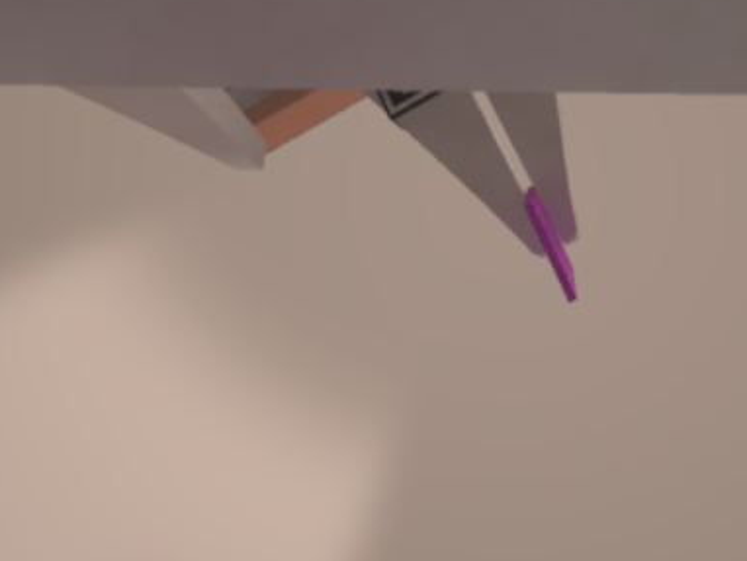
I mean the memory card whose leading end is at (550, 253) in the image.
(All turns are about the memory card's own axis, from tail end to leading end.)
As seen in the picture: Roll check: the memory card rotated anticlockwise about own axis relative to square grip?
No
